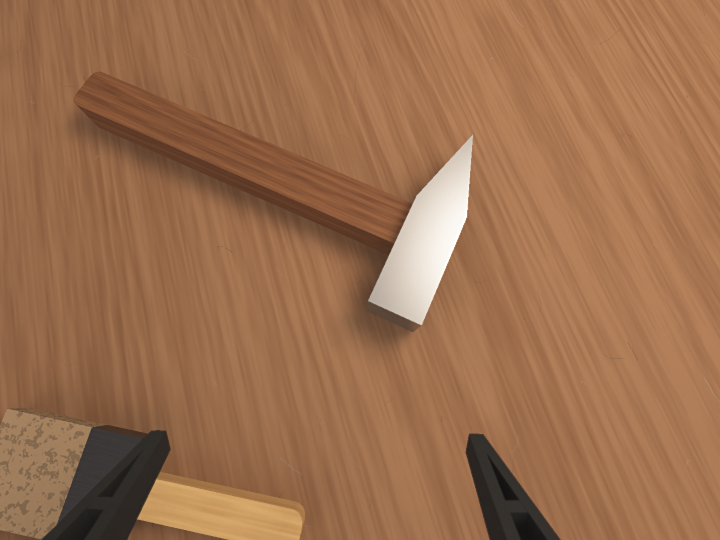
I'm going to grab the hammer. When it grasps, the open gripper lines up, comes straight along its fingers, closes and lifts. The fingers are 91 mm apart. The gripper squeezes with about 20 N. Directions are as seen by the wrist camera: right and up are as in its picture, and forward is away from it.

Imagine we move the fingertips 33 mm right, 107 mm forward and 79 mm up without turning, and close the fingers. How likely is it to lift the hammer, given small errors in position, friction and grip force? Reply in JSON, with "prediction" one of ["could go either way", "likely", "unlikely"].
{"prediction": "could go either way"}

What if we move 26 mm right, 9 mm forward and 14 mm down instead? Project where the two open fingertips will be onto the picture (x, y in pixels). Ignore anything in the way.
[261, 470] and [537, 473]

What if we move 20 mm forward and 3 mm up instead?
[195, 408] and [452, 411]

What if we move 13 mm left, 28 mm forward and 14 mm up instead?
[168, 371] and [411, 374]
